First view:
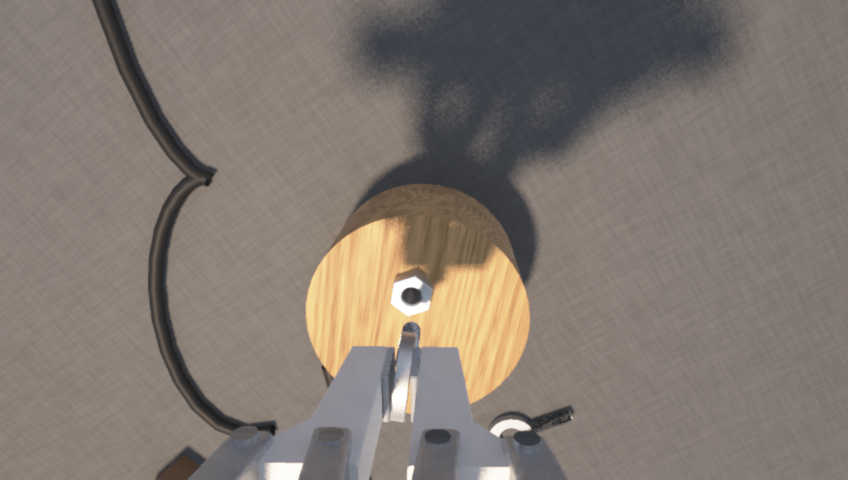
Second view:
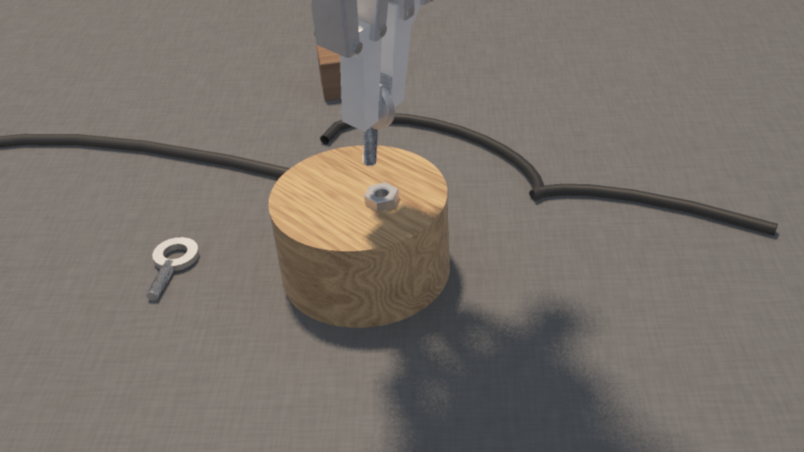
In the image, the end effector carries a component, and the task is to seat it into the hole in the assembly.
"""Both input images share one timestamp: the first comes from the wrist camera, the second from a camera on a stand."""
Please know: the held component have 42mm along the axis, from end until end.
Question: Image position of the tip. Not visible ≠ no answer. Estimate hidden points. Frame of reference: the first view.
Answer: (411,329)
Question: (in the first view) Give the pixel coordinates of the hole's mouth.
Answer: (411,296)
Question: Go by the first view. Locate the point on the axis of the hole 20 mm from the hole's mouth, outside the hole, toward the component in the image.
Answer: (406,326)
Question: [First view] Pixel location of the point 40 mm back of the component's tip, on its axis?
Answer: (400,393)
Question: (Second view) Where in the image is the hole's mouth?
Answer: (381,191)
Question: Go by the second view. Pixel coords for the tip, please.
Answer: (369,162)
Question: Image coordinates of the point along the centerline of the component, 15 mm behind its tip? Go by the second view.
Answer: (370,134)
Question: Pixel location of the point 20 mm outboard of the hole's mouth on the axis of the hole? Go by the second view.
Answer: (378,153)
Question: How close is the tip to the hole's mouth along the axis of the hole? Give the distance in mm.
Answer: 14.9 mm
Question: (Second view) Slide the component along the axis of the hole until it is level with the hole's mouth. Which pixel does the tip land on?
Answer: (372,190)
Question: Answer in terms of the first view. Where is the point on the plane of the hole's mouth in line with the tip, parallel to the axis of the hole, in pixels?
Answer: (414,307)
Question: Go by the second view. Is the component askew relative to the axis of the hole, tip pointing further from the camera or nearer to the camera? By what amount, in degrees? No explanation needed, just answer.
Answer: further, 6°
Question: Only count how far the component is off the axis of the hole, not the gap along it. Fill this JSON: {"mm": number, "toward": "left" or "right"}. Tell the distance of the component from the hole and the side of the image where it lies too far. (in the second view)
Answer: {"mm": 3.9, "toward": "left"}
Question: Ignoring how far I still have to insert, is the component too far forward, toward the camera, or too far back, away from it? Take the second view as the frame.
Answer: It's too far back.
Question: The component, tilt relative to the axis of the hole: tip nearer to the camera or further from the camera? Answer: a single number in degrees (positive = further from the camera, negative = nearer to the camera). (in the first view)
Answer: 8
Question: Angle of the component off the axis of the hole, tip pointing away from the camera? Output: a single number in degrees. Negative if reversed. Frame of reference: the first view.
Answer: 8
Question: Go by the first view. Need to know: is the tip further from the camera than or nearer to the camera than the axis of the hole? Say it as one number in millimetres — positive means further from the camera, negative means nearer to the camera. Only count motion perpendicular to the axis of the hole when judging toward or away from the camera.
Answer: 4.0
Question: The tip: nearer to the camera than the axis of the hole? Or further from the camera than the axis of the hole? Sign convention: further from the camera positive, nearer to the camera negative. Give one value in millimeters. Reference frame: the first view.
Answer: 4.0
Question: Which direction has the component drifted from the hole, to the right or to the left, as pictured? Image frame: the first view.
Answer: It has drifted to the right.
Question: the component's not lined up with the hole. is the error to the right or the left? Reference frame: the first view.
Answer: to the right
